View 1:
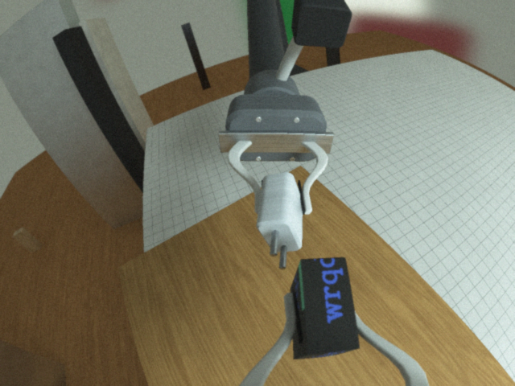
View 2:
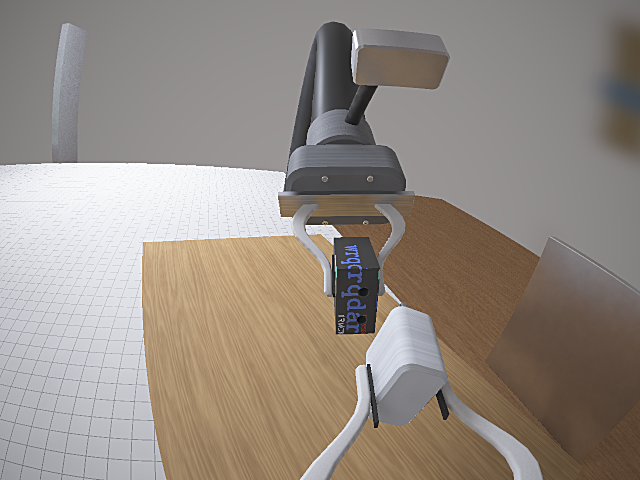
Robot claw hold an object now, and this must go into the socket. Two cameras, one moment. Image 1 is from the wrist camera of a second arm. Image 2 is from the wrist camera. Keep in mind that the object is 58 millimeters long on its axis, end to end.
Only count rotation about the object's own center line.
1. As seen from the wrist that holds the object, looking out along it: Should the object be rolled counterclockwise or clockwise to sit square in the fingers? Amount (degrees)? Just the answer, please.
Counterclockwise, 21°
